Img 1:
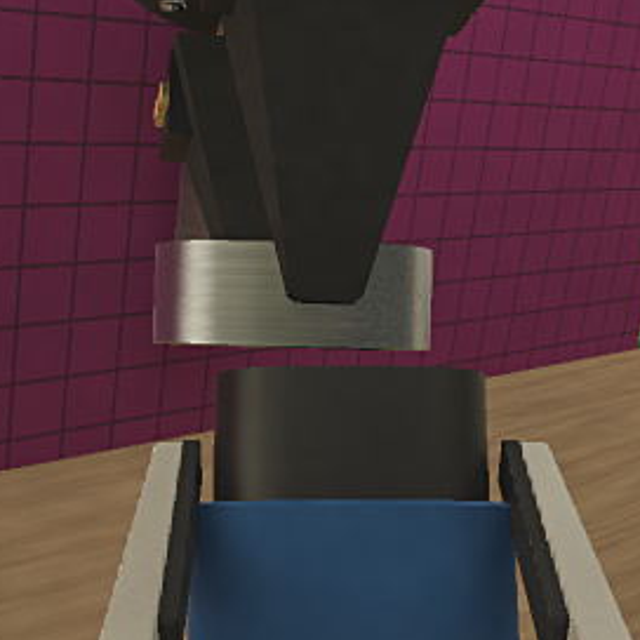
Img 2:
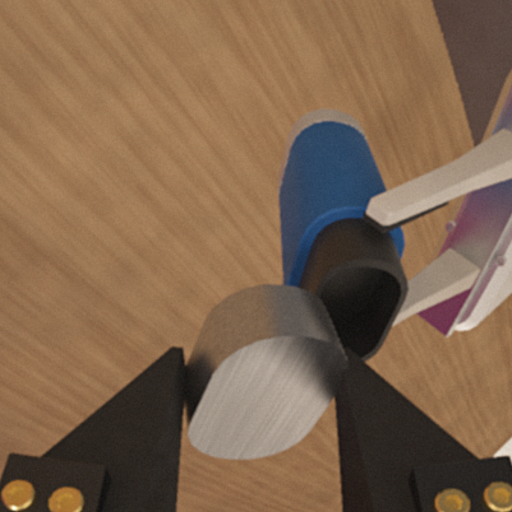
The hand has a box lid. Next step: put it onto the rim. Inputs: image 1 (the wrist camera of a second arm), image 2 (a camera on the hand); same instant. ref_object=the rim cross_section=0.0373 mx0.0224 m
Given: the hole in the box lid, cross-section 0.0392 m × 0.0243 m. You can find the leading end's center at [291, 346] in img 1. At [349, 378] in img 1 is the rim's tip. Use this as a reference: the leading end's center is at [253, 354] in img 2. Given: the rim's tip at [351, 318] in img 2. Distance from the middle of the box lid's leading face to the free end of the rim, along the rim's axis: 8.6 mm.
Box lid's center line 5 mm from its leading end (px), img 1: [292, 315]
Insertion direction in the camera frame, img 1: [0.00, 0.97, -0.23]
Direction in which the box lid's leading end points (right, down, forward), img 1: [-0.03, 1.00, -0.04]
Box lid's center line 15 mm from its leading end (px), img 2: [265, 403]
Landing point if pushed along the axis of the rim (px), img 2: [253, 328]
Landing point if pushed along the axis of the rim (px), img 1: [291, 400]

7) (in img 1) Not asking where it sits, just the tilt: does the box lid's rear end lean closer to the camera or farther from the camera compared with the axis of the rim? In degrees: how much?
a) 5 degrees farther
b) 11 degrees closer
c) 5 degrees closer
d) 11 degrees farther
b

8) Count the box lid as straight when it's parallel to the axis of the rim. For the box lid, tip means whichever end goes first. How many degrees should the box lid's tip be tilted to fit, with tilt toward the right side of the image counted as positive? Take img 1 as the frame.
2°

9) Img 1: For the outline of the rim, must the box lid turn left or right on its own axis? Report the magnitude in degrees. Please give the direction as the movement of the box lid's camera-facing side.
Right, 9 degrees

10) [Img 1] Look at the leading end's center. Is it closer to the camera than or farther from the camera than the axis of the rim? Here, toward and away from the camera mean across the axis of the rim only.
Farther

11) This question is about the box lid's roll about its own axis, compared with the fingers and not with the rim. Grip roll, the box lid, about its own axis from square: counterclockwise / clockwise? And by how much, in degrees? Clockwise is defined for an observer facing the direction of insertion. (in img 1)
Clockwise, 21 degrees
